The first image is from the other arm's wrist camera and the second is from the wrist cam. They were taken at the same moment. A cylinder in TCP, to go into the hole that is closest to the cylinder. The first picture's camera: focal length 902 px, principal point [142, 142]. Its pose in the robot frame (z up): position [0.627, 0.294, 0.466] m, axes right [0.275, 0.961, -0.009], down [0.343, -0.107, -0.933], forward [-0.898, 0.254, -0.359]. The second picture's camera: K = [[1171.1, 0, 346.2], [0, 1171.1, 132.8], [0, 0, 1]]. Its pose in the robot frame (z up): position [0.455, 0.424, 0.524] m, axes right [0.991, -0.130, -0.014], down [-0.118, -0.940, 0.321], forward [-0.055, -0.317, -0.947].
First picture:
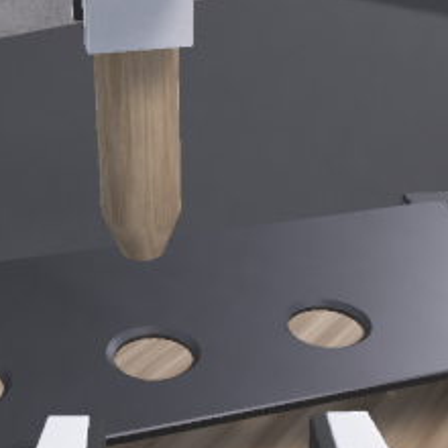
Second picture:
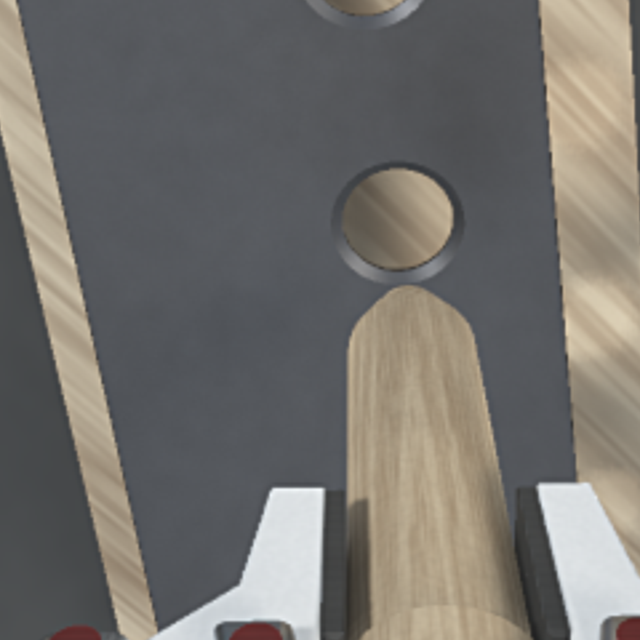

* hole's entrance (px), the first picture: [153, 351]
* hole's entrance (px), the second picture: [397, 224]
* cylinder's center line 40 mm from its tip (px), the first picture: [136, 81]
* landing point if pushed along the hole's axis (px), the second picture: [402, 237]
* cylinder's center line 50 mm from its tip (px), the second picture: [429, 543]
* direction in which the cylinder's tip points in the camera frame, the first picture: [0.03, 0.93, 0.37]
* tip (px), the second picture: [408, 314]
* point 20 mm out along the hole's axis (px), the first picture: [153, 277]
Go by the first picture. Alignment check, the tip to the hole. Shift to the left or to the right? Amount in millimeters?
right, 2.3 mm
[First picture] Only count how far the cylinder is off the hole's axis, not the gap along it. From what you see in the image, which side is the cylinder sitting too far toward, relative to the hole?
The left
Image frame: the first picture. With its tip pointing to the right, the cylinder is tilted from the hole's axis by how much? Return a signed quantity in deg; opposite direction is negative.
+1
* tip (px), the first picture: [142, 250]
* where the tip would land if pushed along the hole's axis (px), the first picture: [143, 354]
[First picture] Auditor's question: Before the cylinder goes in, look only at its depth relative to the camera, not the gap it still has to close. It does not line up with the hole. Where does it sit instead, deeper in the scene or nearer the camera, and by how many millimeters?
Nearer the camera, 1.2 mm
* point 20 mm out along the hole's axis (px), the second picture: [401, 276]
